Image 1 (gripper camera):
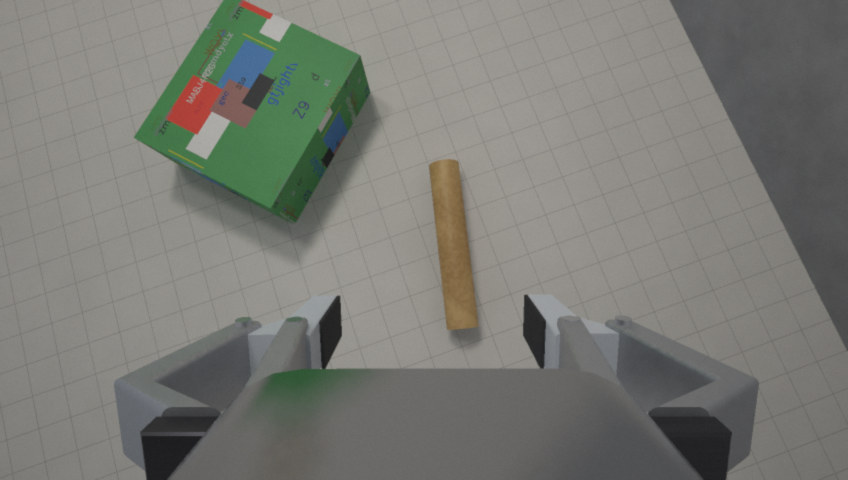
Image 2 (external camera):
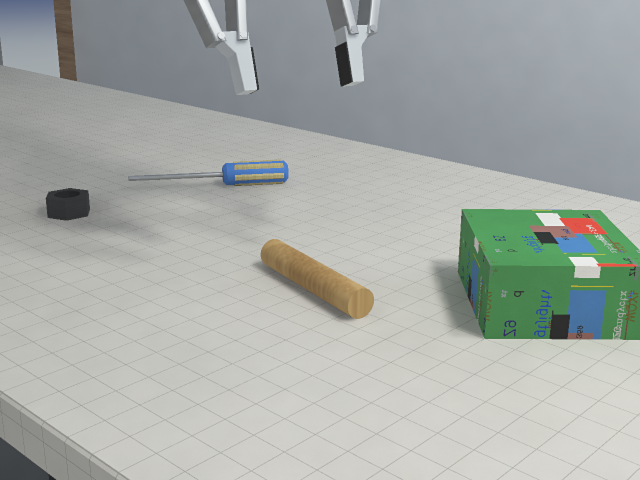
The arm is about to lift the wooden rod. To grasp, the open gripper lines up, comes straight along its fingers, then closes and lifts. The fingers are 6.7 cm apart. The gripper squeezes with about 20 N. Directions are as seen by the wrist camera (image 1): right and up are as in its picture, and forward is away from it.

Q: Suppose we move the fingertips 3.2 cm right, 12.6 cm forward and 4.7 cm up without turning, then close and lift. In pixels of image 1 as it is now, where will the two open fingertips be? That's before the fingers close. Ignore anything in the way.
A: (426, 211) and (530, 210)

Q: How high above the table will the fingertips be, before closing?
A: 0.8 cm

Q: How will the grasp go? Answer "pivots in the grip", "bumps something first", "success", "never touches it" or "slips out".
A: success
